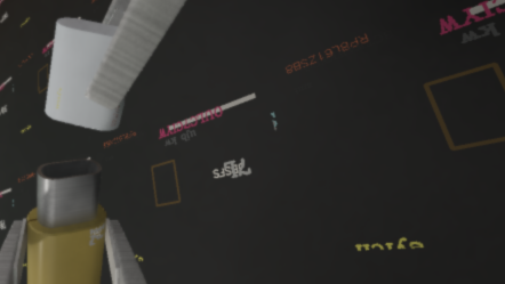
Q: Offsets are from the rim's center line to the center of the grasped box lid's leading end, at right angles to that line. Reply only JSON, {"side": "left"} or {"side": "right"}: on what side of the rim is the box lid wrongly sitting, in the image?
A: {"side": "right"}
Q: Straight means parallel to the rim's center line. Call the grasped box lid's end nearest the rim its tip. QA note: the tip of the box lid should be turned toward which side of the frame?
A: Right
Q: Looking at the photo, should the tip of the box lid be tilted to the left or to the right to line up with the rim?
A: To the right.
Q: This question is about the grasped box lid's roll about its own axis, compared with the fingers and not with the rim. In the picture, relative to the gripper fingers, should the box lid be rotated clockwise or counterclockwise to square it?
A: It should be rotated counterclockwise.
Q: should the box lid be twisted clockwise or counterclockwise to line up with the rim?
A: counterclockwise
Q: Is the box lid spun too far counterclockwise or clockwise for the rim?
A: Clockwise
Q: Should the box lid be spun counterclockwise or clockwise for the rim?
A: Counterclockwise
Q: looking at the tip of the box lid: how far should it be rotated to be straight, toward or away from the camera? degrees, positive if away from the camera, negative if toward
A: -4.9°
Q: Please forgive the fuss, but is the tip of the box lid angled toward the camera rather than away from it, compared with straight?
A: No
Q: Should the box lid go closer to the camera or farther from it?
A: Closer
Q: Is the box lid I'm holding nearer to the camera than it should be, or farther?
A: It's farther than it should be.
